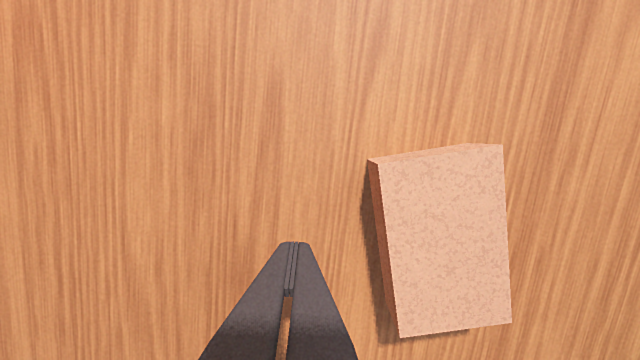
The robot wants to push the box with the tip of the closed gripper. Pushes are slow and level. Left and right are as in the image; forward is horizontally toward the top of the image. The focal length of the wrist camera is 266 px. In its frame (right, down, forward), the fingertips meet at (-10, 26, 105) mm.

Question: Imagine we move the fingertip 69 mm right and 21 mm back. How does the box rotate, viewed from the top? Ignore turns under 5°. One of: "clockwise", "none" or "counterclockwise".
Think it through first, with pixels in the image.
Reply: The push goes from (294, 245) to (464, 293).
In the image, it goes mostly right.
The center of mass is at (435, 235).
The push's line passes below the center of mass.
Pushing right, below the center of mass, turns it counterclockwise.
Answer: counterclockwise
